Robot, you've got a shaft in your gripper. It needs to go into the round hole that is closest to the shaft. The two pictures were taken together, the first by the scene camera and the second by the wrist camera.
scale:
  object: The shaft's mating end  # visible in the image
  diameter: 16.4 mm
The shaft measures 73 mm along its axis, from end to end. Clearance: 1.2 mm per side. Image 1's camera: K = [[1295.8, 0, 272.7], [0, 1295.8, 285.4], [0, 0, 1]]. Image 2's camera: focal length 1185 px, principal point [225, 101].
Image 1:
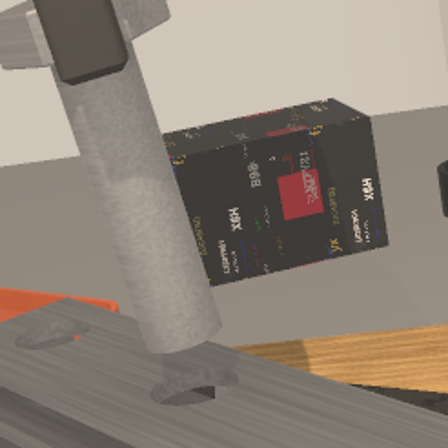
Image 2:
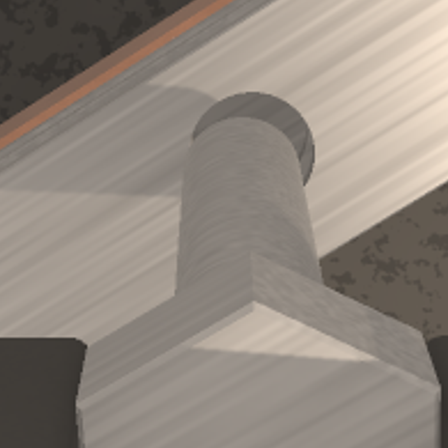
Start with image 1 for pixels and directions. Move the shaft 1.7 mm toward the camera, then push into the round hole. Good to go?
Not yet. Swing the shaft's back end 6° right, pivoting on its tip. Then make that move, and guide it straight in.
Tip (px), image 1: [184, 335]
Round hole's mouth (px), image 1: [194, 386]
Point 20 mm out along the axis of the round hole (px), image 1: [176, 297]
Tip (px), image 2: [241, 172]
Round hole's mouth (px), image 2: [251, 154]
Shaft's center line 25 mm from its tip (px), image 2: [246, 246]
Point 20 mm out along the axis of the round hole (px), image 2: [254, 189]
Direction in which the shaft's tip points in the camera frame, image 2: [-0.01, -0.30, 0.95]
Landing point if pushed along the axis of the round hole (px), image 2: [240, 154]
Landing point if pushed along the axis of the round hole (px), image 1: [194, 383]
